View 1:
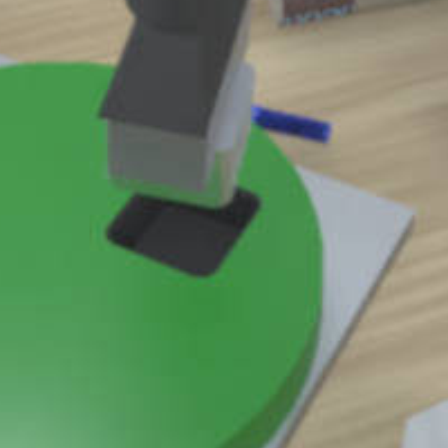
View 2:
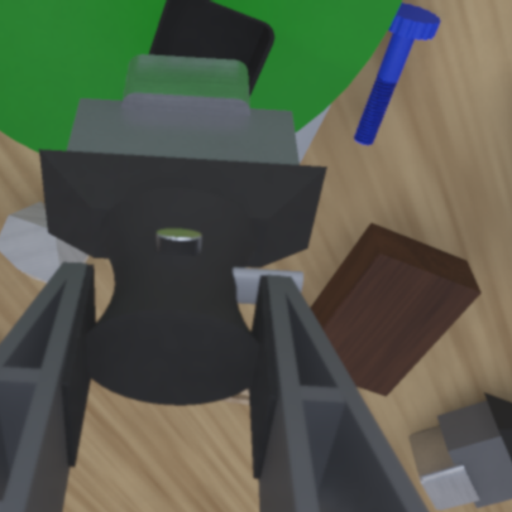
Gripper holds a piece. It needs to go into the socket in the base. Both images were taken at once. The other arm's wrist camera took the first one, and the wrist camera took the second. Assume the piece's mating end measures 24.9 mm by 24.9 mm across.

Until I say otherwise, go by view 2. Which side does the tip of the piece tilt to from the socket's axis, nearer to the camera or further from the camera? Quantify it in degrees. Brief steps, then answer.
If it were straight, the piece would be seen about 24° from end-on
It's seen about 29° from end-on
Its back end leans 29 - 24 = 5° further from the camera, so its tip points nearer to the camera
So: nearer, 5°
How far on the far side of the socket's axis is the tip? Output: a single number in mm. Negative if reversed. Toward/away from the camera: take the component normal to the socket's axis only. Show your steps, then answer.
View 2: tip at (185, 109), socket at (205, 62)
View 1: tip at (180, 155), socket at (184, 217)
Let g be the gap along the axis, d the offset away from view 2's camera, and s the offset to the right in view 2
s ≈ -4.0 mm
In view 2 it looks 9.7 mm out along the axis: 0.36 g + 0.93 d + 0.03 s = 9.7
In view 1 it looks 12.6 mm out along the axis: 0.66 g - 0.2 d + 0.73 s = 12.6
Solving: g = 23.9 mm, d = 1.3 mm
So: 1.3
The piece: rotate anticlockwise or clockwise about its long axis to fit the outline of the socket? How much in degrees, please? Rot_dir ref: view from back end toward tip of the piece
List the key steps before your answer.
Across its tip, its midline runs from (131, 106) to (239, 113)
Matched to the socket, that would run from (133, 92) to (235, 126)
So it's rolled about 17° anticlockwise
So: clockwise, 17°
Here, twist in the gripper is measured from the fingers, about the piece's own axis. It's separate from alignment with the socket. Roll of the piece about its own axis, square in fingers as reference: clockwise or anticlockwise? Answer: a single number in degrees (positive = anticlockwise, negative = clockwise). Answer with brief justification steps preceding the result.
Across its tip, its midline runs from (131, 106) to (239, 113)
Square in the fingers, that would run from (131, 106) to (239, 113)
So it's rolled about 0°
So: 0
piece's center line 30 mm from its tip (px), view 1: (184, 45)
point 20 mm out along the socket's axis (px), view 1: (179, 154)
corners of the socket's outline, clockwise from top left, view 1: (163, 161), (262, 199), (207, 278), (104, 237)
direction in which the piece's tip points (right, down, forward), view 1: [-0.13, 0.63, 0.76]
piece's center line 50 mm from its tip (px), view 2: (177, 259)
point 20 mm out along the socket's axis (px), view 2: (204, 97)
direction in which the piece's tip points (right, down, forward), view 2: [0.04, -0.73, 0.68]
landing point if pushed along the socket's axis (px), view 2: (188, 67)
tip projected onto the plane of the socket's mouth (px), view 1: (186, 232)
